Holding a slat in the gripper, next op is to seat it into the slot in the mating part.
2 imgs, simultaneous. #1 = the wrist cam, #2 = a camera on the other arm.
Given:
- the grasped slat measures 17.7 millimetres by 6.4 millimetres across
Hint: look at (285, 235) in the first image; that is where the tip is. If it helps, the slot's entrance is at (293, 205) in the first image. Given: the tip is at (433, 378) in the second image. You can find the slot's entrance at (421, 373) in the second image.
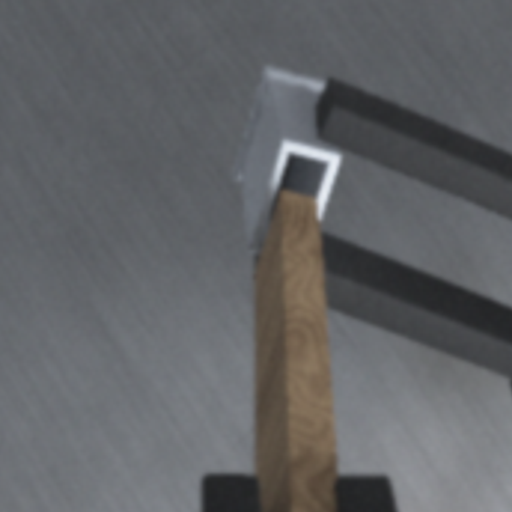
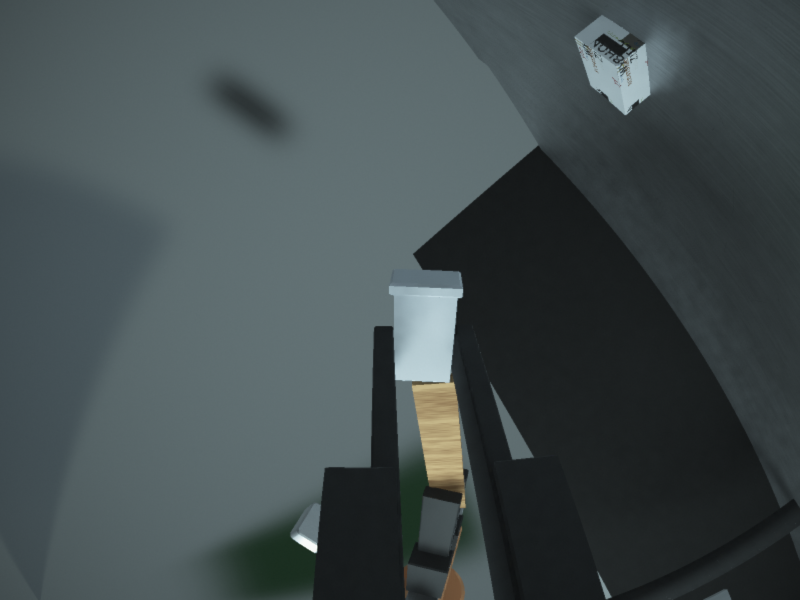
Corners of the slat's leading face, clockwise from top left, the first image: (281, 189), (317, 197), (289, 279), (254, 271)
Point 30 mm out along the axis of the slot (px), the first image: (307, 279)
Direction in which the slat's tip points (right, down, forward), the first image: [-0.01, -0.64, 0.77]
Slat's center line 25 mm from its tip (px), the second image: (439, 422)
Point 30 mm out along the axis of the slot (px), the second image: (419, 425)
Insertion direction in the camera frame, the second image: [0.01, -0.88, -0.47]
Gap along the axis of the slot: 0.003 m
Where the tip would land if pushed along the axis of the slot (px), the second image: (434, 373)
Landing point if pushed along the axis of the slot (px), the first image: (284, 229)

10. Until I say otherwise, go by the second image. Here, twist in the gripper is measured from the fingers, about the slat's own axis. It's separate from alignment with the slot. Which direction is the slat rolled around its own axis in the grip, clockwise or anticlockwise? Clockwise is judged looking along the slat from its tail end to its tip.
Clockwise

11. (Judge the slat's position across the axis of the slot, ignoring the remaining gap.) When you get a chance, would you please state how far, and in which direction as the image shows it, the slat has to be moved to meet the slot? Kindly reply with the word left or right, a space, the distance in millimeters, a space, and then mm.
left 5 mm

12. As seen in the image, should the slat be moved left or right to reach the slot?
Left

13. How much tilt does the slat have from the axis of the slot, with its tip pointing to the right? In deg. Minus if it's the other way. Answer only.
-9

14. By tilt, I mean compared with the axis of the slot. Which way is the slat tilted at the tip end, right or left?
Left

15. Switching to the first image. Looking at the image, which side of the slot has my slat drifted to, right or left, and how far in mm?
Left, 2 mm

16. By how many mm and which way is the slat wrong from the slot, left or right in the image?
2 mm left
